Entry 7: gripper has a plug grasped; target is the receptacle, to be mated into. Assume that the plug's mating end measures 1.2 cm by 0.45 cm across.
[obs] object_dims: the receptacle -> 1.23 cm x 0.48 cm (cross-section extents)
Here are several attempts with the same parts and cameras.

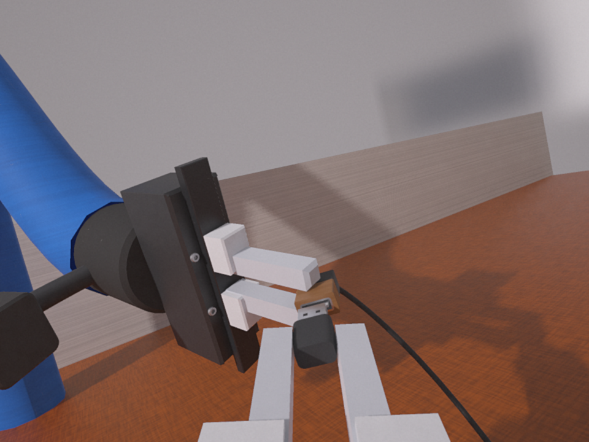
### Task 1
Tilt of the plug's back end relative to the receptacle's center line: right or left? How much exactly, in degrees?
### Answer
5° right
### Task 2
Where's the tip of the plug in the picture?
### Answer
(312, 310)
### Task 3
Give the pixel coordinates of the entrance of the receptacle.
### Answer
(317, 307)

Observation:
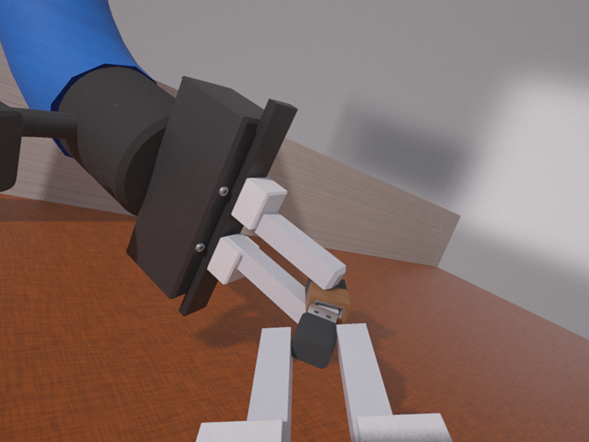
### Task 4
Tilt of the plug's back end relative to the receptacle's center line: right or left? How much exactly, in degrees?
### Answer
11° left
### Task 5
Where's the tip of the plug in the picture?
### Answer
(322, 312)
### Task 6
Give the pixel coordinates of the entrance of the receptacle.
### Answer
(328, 310)

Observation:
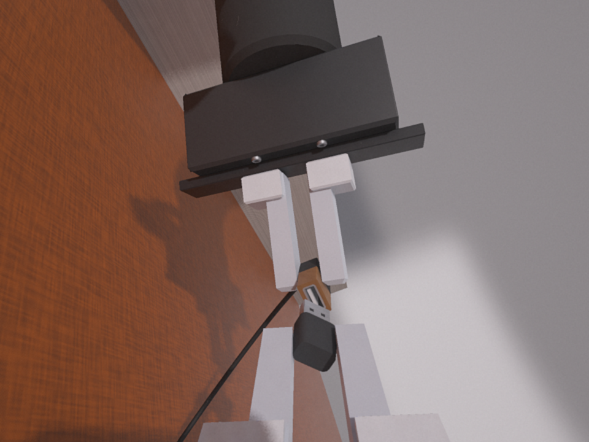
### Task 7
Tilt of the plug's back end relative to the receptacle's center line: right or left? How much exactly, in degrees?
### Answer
0°
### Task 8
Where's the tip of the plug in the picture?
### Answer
(314, 308)
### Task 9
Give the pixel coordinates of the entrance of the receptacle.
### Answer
(314, 298)

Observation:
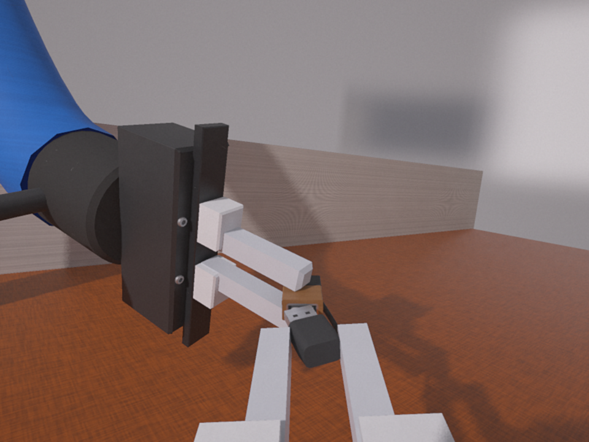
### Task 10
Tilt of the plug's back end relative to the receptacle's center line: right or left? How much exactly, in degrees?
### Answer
18° right
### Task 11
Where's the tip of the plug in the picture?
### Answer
(297, 312)
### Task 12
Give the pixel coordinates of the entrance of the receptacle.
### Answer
(302, 310)

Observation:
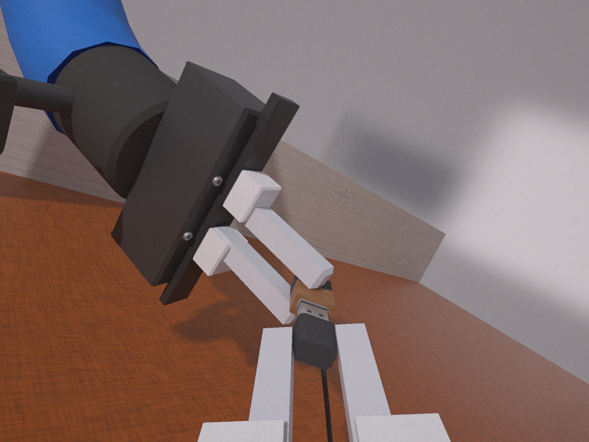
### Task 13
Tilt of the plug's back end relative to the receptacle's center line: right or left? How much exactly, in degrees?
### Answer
0°
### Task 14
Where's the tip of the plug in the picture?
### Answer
(312, 310)
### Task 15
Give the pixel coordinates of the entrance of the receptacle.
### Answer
(312, 309)

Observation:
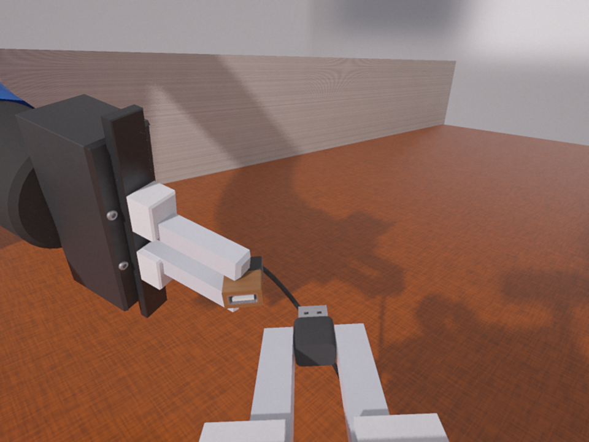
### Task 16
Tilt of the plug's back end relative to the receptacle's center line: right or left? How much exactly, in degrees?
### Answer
5° left
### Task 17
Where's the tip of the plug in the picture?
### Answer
(312, 310)
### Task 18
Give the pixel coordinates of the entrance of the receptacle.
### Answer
(242, 299)

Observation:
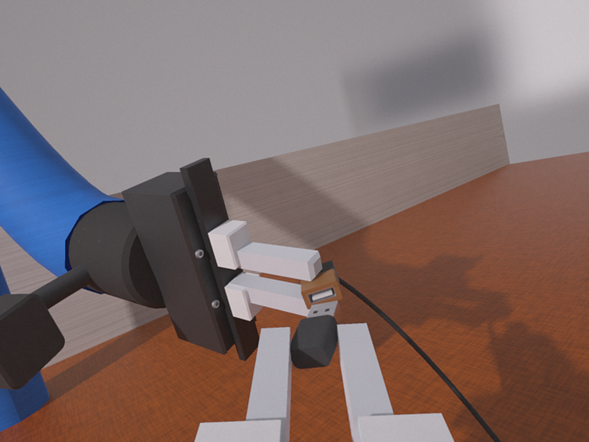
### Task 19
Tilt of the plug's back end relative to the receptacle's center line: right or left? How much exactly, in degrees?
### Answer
17° left
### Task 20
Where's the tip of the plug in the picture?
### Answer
(326, 307)
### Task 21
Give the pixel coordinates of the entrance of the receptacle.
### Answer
(321, 295)

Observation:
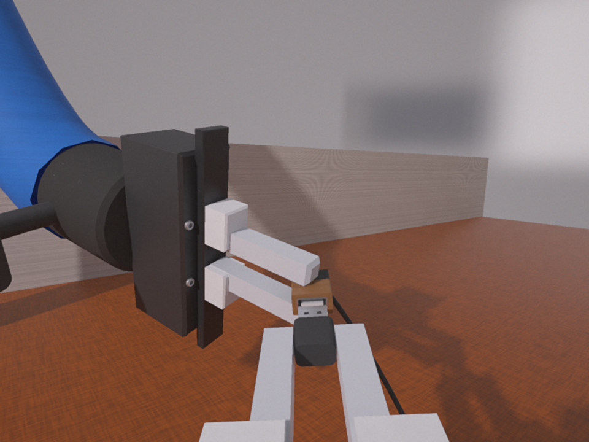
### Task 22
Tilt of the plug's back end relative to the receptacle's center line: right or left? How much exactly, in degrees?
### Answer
0°
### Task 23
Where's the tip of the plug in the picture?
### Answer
(312, 310)
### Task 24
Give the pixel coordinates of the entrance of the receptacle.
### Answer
(312, 304)
